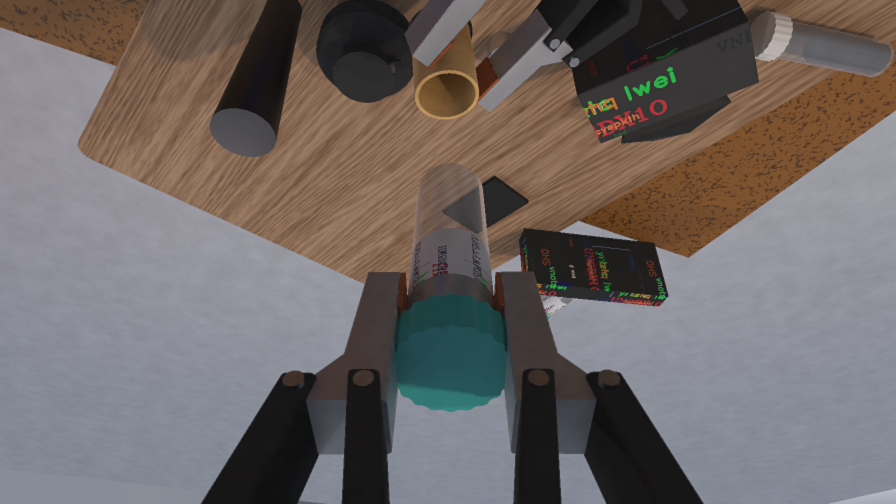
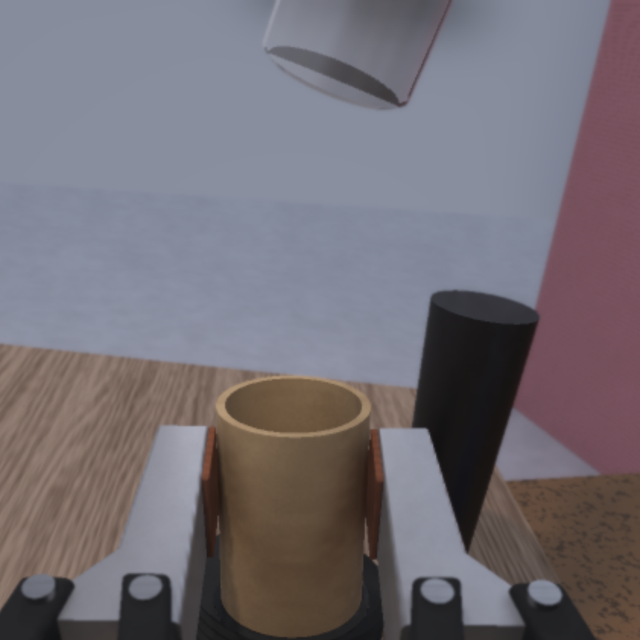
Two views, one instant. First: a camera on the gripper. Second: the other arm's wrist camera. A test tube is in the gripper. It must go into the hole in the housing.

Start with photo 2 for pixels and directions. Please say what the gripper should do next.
Tilt the test tube's tail end 20 deg left and 13 deg away from the camera, pivoting on its tip. Shift the test tube 6.0 mm left and 1.2 mm away from the camera. Then push it straight in.
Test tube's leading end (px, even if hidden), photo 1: (450, 191)
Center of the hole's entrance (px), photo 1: (447, 96)
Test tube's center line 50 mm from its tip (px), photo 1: (450, 269)
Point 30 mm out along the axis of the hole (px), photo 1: (452, 146)
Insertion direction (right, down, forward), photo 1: [-0.08, -0.85, 0.52]
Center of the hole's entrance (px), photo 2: (293, 403)
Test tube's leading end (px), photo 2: (334, 77)
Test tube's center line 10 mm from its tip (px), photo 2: (358, 14)
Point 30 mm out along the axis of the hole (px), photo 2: (295, 245)
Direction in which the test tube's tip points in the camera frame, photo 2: [-0.34, 0.76, 0.55]
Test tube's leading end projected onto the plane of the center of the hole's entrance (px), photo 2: (325, 407)
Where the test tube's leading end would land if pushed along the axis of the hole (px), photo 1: (439, 87)
